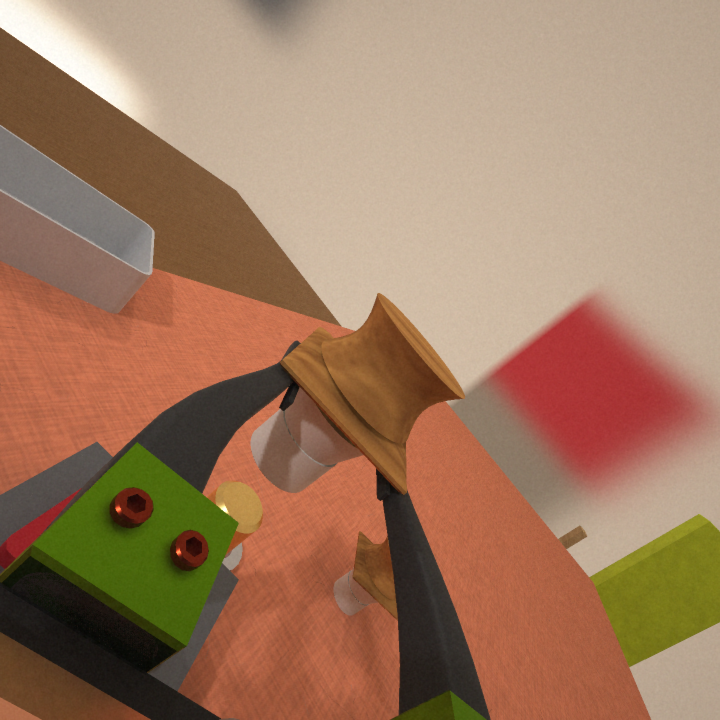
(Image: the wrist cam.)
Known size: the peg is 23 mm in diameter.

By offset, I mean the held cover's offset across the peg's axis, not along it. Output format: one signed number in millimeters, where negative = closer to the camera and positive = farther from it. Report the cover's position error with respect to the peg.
-4

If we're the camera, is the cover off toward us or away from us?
toward us

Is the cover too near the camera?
Yes

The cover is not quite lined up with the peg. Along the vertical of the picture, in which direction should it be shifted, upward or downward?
Downward
